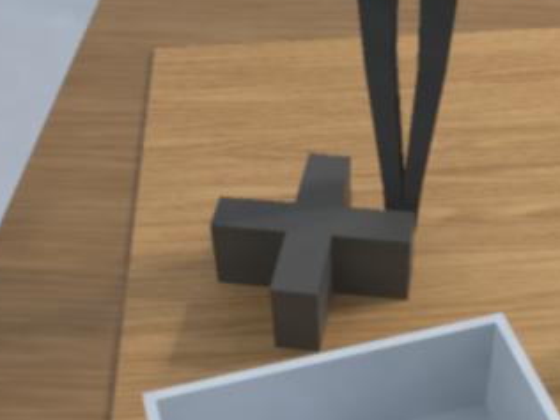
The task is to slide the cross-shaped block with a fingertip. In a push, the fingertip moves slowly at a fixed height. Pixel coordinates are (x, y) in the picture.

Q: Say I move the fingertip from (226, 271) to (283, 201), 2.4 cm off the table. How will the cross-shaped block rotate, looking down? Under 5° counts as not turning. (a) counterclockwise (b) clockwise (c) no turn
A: b
